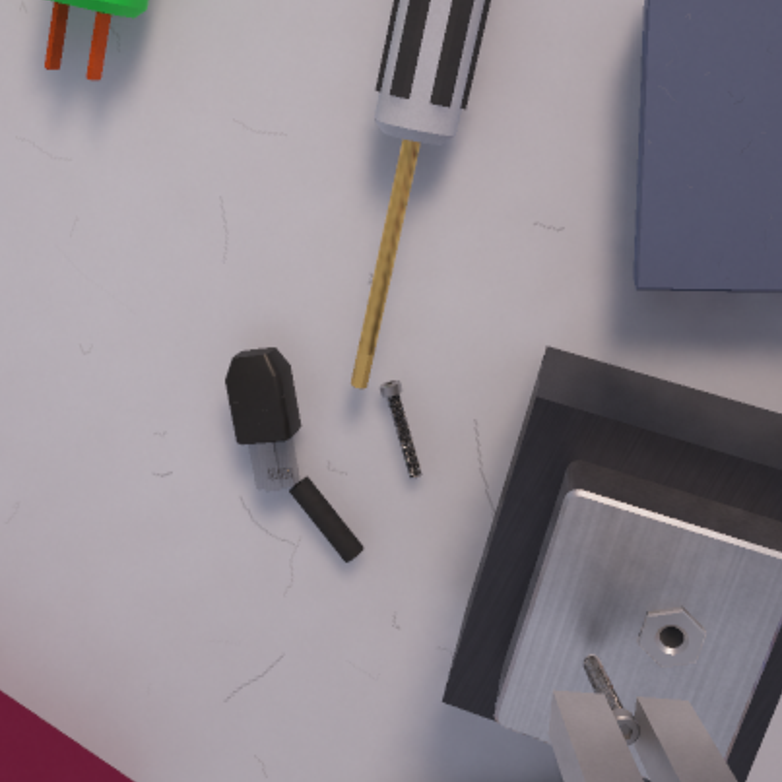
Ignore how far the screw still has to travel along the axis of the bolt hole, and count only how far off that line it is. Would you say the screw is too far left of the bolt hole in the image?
Yes
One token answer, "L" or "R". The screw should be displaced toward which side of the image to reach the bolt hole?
R
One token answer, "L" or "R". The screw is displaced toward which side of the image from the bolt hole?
L
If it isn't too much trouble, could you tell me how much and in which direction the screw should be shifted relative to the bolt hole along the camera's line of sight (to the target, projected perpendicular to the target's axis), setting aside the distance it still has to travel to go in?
4 mm toward the camera
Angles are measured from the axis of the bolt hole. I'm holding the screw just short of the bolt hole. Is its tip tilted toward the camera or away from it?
Away from the camera.
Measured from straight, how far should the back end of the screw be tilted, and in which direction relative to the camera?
3°, away from the camera
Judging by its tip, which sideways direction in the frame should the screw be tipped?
Right
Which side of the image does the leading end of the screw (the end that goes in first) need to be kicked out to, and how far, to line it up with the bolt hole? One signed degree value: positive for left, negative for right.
-12°
